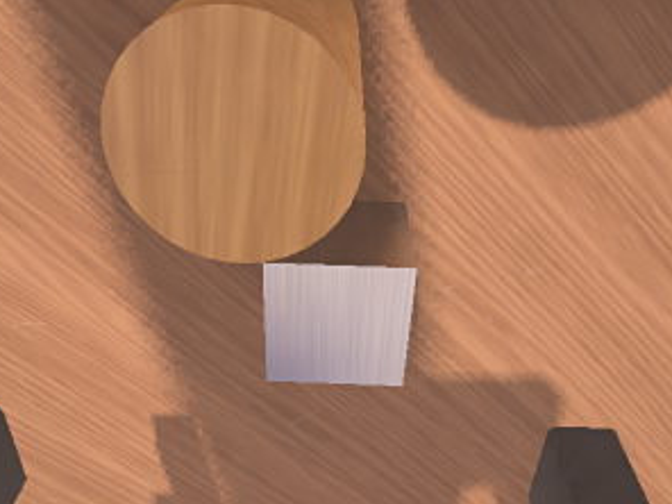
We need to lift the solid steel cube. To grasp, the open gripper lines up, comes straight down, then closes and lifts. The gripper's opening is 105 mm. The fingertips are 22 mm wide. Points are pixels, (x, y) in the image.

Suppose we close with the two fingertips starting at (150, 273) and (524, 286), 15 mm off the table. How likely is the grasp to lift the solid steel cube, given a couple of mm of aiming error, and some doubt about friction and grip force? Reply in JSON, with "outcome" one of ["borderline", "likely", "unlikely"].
{"outcome": "likely"}
